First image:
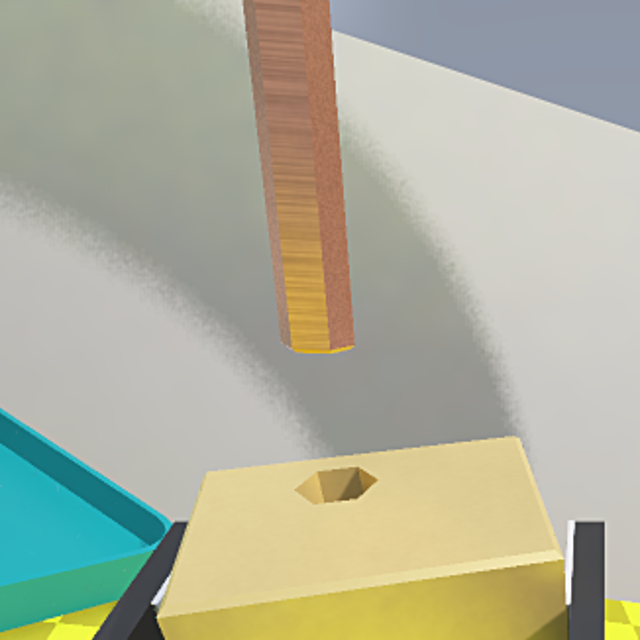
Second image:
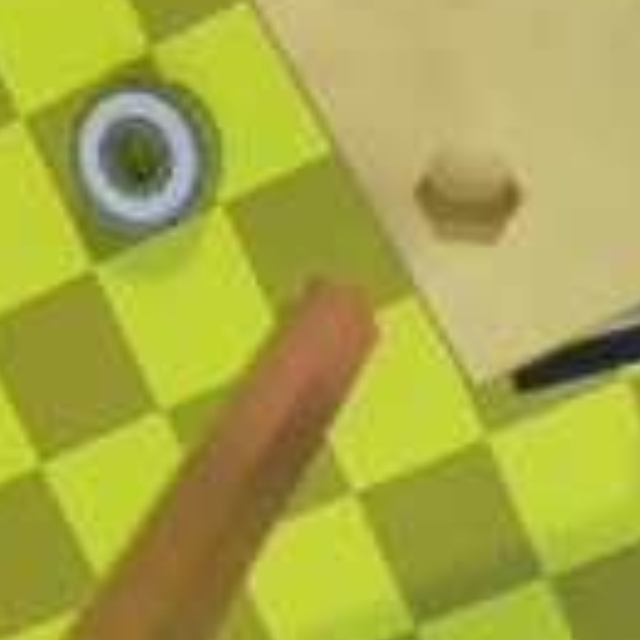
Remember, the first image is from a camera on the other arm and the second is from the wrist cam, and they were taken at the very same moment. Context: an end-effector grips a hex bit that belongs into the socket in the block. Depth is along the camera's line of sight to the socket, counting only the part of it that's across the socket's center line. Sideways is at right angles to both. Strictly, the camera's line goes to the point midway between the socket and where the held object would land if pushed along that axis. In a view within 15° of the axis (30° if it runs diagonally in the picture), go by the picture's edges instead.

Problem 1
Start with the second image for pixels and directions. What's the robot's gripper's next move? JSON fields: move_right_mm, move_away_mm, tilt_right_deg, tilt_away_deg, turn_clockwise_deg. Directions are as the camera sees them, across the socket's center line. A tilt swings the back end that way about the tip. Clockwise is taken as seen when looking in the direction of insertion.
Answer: {"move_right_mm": 9.4, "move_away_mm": -6.3, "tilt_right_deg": 10, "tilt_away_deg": 1, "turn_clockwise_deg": -8}
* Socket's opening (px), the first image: [336, 484]
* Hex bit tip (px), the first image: [318, 348]
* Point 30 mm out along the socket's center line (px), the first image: [263, 168]
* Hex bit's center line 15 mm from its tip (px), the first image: [304, 195]
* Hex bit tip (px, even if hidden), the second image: [332, 320]
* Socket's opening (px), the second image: [467, 196]
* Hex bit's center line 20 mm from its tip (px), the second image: [264, 431]
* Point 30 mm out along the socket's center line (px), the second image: [465, 361]
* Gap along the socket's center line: 10.9 mm
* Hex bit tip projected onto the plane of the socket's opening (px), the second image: [340, 264]
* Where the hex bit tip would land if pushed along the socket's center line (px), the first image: [338, 440]
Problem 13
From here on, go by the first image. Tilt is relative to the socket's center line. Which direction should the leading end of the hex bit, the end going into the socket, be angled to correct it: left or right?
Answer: right
